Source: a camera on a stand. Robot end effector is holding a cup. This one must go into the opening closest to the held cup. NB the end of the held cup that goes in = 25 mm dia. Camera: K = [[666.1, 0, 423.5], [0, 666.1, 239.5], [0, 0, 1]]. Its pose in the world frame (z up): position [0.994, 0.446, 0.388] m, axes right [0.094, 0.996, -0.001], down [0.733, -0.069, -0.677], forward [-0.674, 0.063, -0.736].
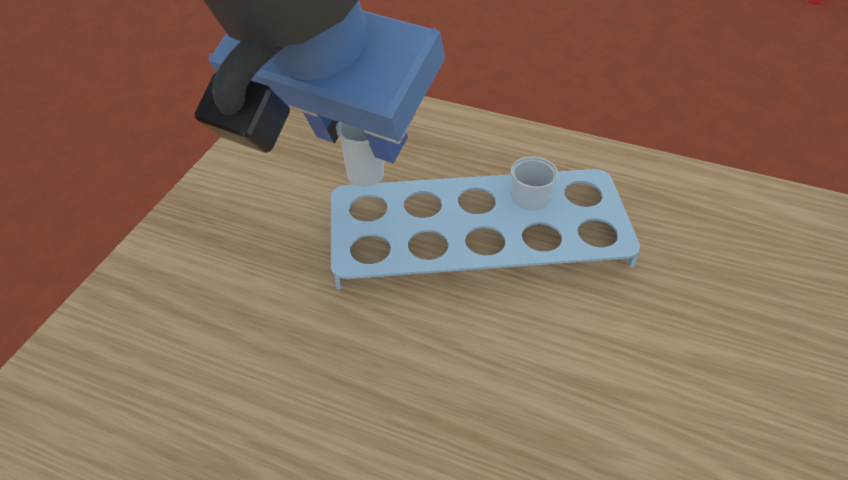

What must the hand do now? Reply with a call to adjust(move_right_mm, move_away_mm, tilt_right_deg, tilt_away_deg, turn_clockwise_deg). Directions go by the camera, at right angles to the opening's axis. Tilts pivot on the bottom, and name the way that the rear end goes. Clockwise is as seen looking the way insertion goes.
adjust(-0.3, -2.6, 0, 0, 0)

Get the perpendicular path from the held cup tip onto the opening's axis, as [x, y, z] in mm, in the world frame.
[2.6, -0.2, 0.0]

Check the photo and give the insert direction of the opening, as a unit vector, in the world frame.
[0.00, 0.00, -1.00]

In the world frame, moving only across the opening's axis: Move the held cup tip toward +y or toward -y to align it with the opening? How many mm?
0 mm

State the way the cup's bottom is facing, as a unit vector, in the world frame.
[0.01, 0.00, -1.00]
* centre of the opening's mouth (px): [368, 207]
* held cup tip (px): [365, 174]
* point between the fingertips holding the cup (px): [362, 137]
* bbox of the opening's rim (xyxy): [348, 194, 387, 221]
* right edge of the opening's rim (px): [387, 206]
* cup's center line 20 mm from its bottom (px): [363, 151]
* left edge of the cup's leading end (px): [347, 175]
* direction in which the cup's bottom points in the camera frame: [0.00, 0.68, 0.73]
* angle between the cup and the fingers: 21°
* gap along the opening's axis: 29 mm
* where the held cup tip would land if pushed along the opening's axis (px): [368, 205]
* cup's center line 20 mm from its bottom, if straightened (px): [363, 151]
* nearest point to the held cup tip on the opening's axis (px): [365, 176]
